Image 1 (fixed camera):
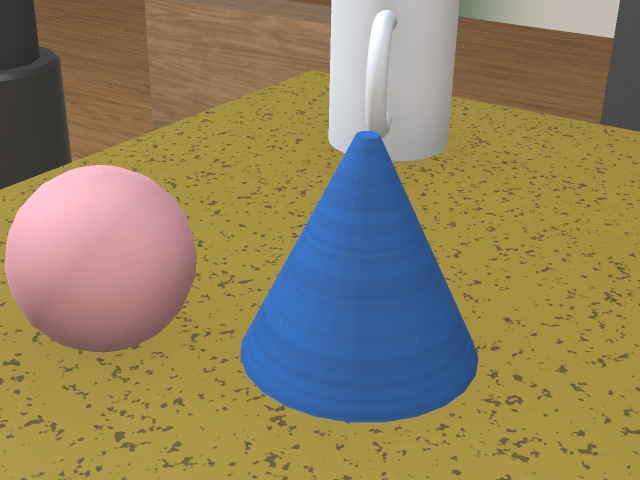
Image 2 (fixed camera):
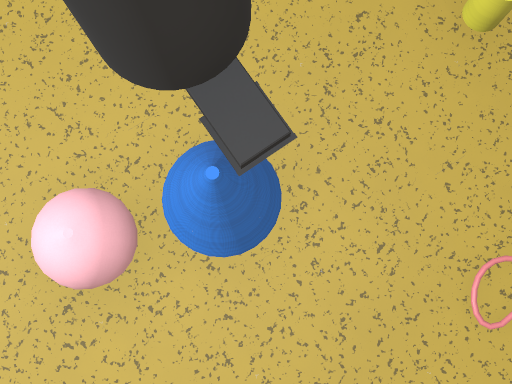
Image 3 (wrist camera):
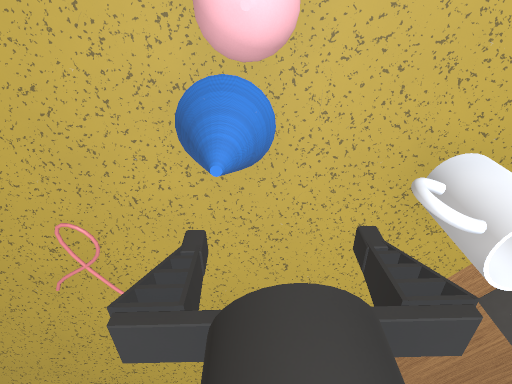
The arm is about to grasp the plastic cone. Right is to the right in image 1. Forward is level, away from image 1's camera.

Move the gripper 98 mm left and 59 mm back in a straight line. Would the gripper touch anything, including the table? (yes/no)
no
